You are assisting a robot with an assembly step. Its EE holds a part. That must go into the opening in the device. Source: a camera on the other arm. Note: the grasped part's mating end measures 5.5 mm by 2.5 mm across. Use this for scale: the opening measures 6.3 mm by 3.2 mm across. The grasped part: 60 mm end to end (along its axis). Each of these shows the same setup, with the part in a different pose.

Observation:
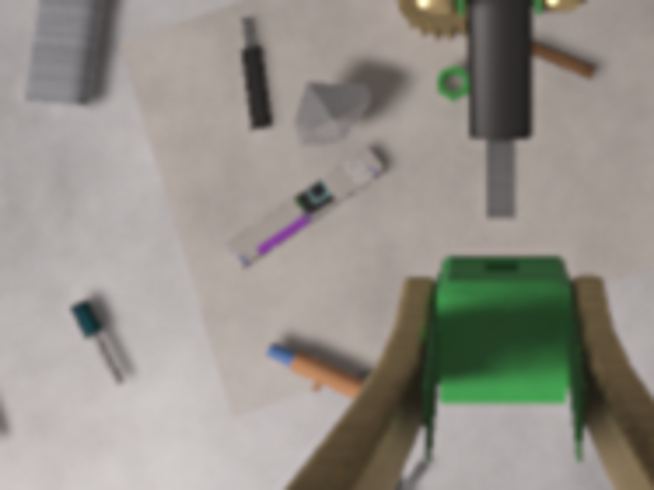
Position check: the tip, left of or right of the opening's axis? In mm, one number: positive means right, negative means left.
0.0
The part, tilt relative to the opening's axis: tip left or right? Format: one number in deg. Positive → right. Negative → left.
0.0
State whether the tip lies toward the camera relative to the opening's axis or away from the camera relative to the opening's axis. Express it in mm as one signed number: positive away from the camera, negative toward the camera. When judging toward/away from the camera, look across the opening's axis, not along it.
0.0
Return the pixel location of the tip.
(501, 216)

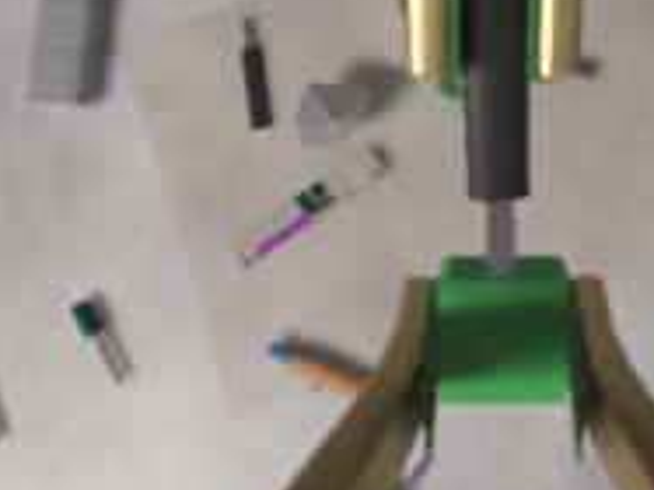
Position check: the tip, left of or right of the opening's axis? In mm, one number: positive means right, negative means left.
0.0
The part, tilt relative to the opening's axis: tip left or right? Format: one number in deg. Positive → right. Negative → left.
1.2
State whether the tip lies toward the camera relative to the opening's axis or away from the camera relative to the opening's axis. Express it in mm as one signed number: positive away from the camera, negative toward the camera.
-2.9
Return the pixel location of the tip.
(501, 273)

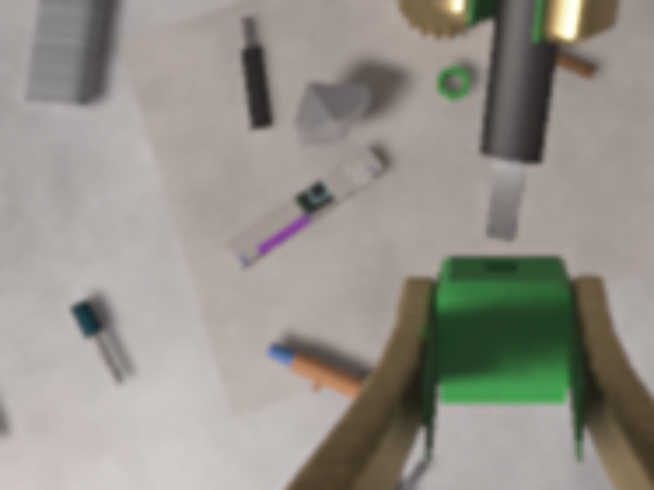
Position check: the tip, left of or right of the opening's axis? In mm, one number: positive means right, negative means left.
-0.1
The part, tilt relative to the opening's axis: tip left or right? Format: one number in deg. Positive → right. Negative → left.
-6.6
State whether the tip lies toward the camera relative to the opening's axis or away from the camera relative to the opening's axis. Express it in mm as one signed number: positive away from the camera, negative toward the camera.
-3.5
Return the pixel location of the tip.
(500, 236)

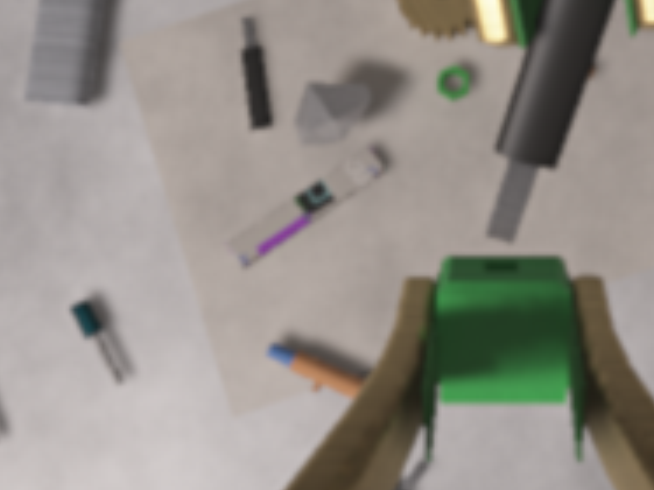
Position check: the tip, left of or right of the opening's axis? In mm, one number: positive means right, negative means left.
-0.4
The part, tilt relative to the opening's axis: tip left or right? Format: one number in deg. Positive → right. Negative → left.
-16.8
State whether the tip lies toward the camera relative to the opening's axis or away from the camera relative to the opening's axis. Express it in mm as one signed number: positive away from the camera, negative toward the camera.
-6.3
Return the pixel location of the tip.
(499, 237)
